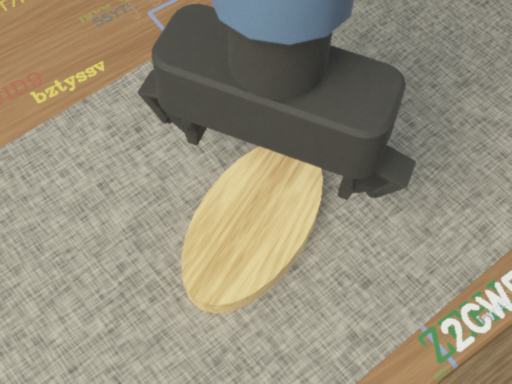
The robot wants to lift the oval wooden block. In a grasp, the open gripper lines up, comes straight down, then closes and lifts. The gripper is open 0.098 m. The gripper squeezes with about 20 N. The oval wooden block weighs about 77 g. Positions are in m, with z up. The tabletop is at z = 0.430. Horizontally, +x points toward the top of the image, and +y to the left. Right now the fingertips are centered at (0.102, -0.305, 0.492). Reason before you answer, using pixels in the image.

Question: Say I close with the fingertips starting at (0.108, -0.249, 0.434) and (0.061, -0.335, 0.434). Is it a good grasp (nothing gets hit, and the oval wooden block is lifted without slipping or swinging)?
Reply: Open fingertips: (191, 196) and (311, 257)
Their height above the table: 0.004 m
Way in: clear.
The fingers overlap it by 0.011 m from their tips.
Width at the pads: 0.077 m
Once gripped, the pads press on it head-on.
Weight: about 77 g
Center of mass: (254, 221), 0.003 m horizontally from the middle of where it's gripped
The pads can hold that.
Answer: Yes
